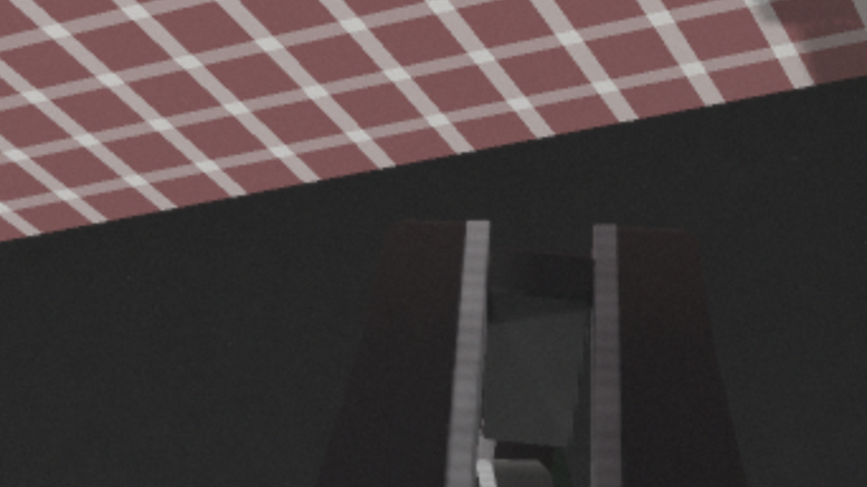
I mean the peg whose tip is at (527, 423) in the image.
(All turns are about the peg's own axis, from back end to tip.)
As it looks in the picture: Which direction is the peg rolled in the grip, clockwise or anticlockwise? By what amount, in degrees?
clockwise, 3 degrees

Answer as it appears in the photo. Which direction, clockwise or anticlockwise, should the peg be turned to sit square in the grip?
anticlockwise
